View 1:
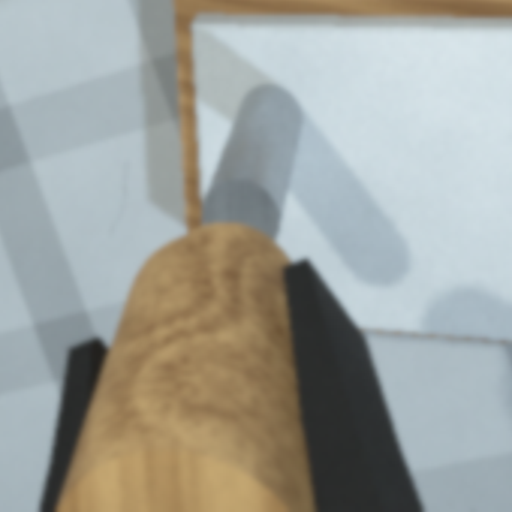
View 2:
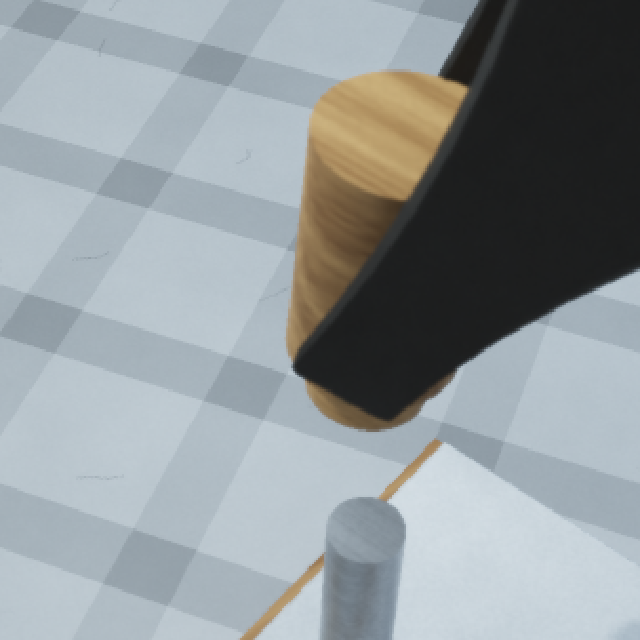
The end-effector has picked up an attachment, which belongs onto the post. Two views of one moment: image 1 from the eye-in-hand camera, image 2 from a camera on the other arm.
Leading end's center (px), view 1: [231, 286]
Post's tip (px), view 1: [240, 217]
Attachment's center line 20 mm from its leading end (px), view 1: [214, 394]
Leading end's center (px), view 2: [366, 384]
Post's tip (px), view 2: [366, 529]
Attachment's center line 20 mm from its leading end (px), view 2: [384, 280]
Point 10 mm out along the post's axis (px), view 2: [370, 488]
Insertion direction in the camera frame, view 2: [-0.03, 0.67, 0.74]
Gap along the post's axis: 27.0 mm
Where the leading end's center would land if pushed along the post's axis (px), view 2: [355, 502]
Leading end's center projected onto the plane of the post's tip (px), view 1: [258, 190]
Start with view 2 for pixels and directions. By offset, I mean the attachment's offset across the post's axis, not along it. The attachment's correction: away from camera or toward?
Toward the camera.
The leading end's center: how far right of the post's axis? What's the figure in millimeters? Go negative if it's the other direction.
-2.0
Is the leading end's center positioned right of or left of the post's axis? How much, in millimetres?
2.0 mm left
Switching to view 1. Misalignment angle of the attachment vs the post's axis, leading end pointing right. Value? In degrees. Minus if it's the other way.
-3.3
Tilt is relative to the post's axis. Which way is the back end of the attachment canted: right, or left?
It's canted right.
